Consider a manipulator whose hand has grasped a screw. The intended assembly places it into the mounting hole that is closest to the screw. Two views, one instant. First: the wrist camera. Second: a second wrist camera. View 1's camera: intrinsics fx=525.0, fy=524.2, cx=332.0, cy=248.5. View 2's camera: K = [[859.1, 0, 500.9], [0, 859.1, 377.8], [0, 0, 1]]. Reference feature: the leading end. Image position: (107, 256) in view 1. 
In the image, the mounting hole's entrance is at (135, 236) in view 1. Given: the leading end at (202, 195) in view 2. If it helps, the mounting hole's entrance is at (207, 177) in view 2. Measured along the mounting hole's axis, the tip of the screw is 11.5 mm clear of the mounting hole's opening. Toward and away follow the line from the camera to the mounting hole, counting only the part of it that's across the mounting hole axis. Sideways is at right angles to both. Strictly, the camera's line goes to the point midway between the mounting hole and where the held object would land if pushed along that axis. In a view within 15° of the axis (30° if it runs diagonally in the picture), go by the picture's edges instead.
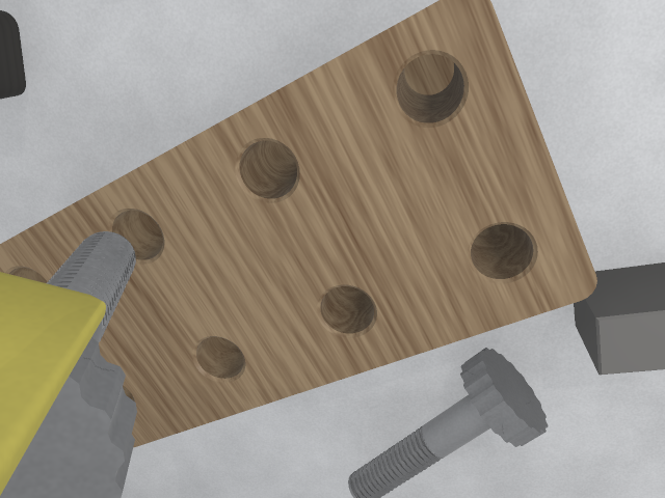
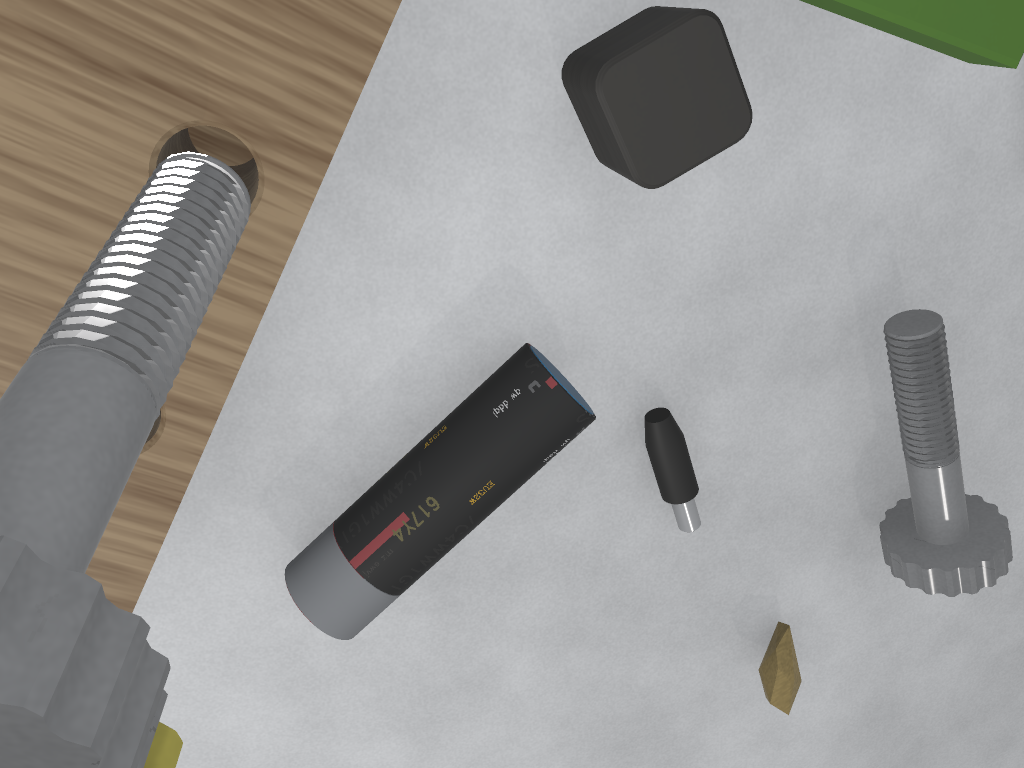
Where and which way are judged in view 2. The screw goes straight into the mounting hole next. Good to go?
No. Tilt the screw's back end 14 degrees right and 17 degrees toward the top of the picture, pivoting on its leading end. Then slide it straight in.
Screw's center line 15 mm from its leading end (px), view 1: (92, 281)
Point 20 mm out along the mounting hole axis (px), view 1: (86, 274)
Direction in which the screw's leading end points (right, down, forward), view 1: [-0.20, -0.30, 0.93]
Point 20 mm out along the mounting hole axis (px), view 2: (193, 213)
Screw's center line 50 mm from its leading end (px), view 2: (15, 529)
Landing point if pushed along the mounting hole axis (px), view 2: (209, 176)
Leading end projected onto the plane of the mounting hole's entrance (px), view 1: (134, 236)
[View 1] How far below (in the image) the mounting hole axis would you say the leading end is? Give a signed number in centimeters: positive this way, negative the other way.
-0.03
